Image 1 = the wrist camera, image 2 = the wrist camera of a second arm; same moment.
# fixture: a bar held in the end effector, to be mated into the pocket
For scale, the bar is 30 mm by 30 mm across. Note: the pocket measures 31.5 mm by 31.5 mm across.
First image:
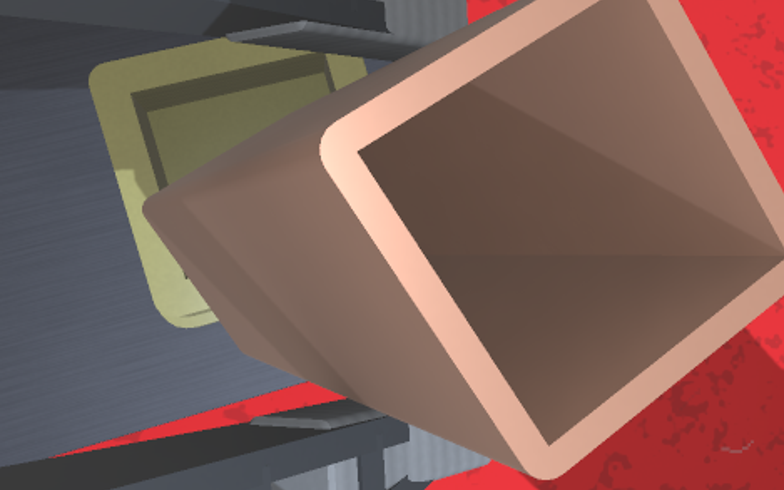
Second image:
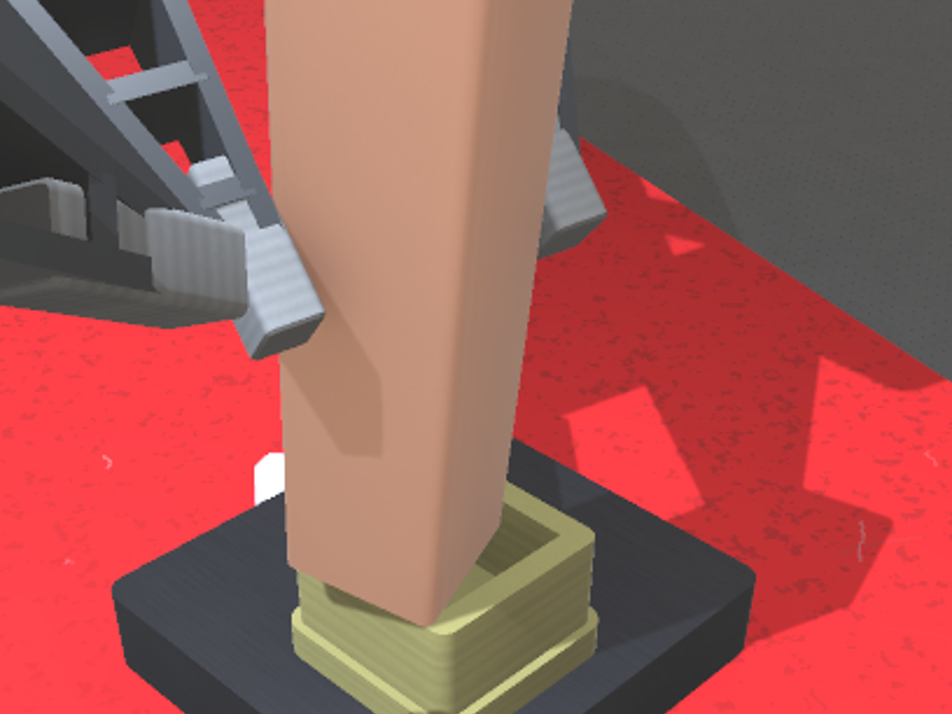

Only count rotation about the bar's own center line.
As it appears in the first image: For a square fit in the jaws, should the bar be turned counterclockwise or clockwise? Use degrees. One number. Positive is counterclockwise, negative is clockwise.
-30.4

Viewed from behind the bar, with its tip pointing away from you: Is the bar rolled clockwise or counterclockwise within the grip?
Counterclockwise

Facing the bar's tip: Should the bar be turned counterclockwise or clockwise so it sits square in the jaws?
Counterclockwise

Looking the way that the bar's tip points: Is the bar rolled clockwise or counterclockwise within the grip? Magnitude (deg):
30.4° counterclockwise
